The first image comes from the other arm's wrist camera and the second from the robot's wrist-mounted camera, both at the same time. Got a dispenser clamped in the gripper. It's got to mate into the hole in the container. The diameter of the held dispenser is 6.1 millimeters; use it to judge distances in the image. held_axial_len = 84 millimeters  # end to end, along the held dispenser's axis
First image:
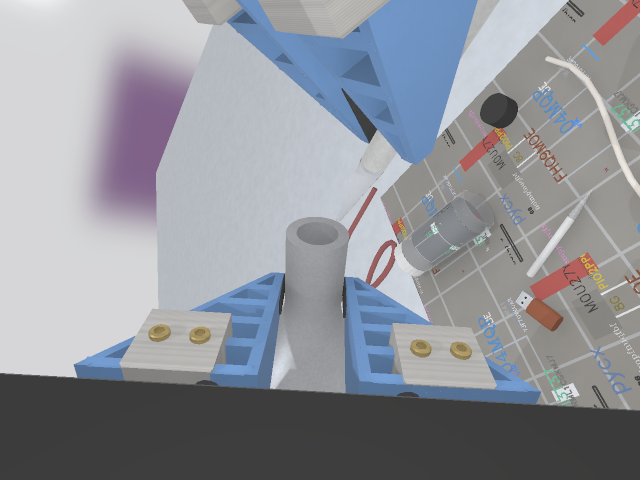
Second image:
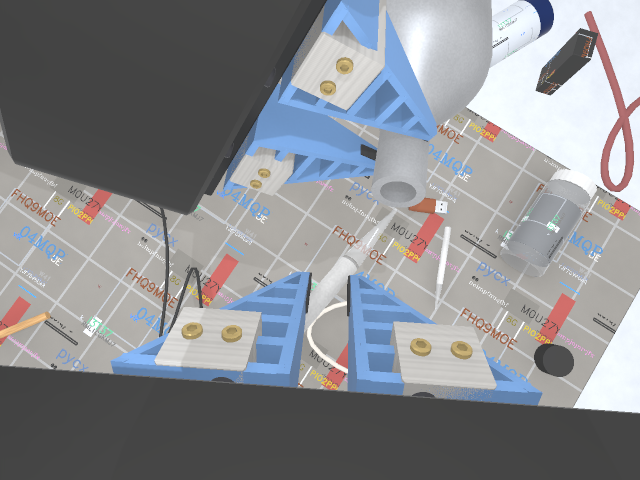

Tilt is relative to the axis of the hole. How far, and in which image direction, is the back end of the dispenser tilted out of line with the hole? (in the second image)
28.9° to the left
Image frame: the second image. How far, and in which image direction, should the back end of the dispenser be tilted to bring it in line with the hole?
28.9° to the right
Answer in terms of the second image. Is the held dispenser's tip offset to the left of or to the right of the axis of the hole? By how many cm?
left, 0.01 cm
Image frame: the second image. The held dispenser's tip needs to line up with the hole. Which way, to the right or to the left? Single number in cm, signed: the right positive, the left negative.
0.01
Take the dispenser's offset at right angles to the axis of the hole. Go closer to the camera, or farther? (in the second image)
Closer.
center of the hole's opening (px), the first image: (317, 233)
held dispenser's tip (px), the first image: (338, 220)
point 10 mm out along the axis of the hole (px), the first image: (319, 201)
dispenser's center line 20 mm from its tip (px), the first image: (364, 177)
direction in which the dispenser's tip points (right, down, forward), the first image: [-0.28, 0.47, 0.83]
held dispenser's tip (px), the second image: (395, 209)
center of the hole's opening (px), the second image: (398, 192)
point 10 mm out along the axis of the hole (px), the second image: (395, 218)
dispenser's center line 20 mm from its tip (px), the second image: (359, 251)
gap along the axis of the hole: 0.24 cm
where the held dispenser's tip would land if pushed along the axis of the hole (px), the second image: (396, 203)
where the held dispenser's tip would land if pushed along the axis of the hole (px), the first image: (337, 227)
